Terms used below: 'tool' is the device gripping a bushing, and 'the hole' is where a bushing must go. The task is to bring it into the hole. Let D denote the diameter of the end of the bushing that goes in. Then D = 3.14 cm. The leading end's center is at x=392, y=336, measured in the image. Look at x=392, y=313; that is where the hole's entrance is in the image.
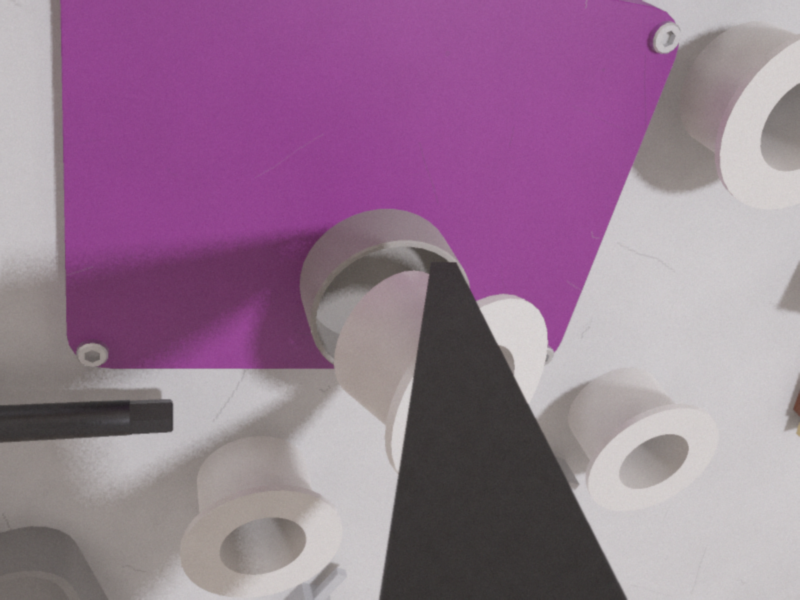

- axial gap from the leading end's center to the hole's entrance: 8.4 mm
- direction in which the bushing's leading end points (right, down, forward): [-0.64, -0.43, 0.63]
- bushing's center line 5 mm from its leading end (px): x=407, y=347
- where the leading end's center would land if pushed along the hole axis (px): x=383, y=314
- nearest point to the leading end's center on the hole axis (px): x=402, y=335
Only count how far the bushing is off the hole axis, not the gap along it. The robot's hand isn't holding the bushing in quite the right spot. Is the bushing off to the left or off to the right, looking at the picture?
It's off to the left.
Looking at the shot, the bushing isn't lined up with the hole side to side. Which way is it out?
Left
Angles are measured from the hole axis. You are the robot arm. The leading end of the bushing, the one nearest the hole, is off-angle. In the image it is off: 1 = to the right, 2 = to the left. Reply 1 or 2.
2
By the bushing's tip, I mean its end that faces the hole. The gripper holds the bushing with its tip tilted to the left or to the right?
The tip is tilted to the left.
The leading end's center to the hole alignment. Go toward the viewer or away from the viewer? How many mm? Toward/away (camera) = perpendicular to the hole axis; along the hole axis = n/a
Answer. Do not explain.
0.8 mm away
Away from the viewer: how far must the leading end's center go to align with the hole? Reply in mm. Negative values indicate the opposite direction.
0.8
